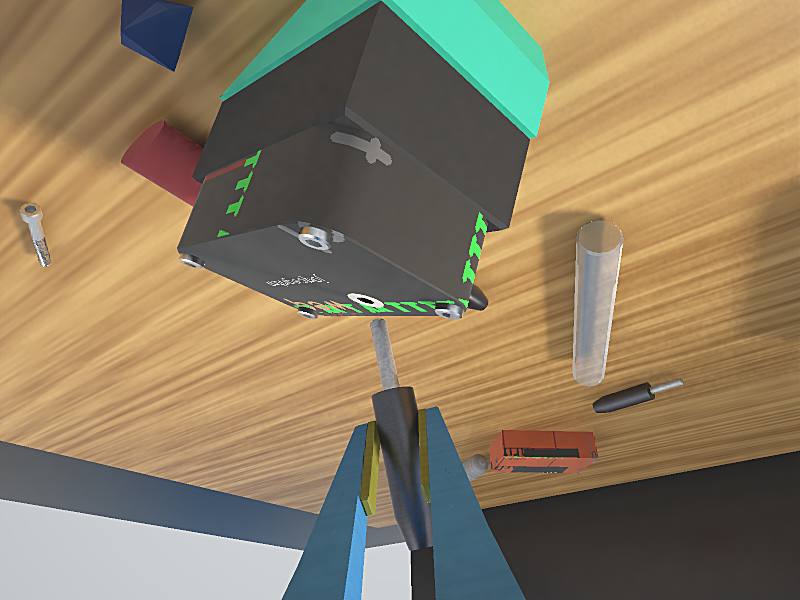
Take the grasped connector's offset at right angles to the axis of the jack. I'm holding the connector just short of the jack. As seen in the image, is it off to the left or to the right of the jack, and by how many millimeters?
To the right, 4 mm
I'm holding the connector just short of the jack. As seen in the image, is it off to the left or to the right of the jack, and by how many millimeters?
To the right, 4 mm
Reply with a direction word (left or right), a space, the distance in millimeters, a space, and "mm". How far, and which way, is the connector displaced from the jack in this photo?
right 4 mm
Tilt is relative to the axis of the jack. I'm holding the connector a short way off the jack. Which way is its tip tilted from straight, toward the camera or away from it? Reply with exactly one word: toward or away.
away
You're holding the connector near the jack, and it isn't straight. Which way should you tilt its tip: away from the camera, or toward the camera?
toward
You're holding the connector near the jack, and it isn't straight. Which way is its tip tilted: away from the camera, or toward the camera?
away
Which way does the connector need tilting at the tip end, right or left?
Right
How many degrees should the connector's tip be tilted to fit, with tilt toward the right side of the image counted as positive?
26°
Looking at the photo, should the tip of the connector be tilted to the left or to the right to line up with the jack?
To the right.
